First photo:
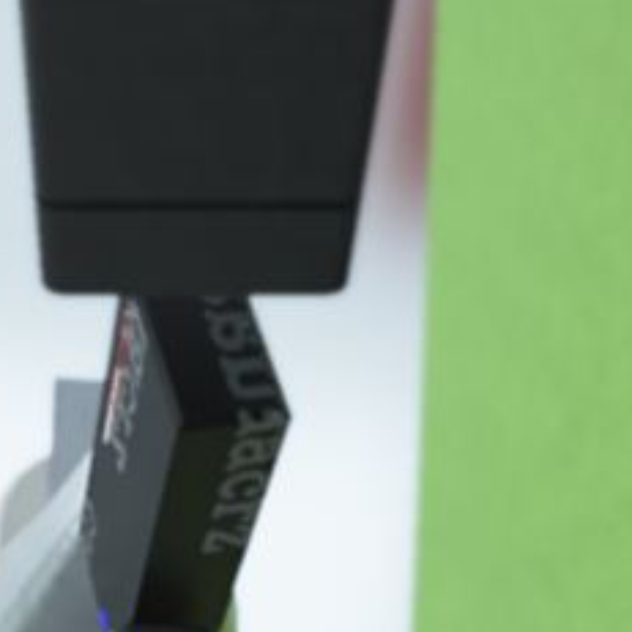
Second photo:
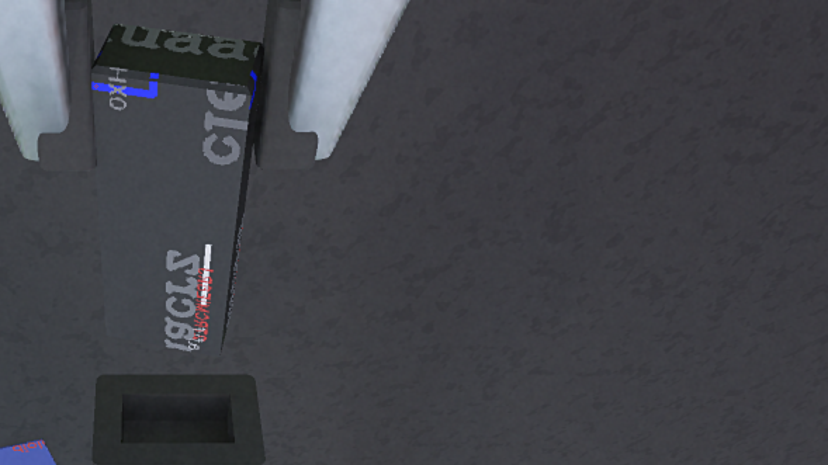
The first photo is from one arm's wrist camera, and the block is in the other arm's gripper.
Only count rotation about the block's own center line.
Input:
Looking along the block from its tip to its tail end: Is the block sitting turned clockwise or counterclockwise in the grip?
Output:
Counterclockwise
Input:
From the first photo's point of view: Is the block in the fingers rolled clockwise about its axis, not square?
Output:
No
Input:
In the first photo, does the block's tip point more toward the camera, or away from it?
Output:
Toward
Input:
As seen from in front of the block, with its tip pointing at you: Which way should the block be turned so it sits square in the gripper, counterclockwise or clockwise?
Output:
Clockwise
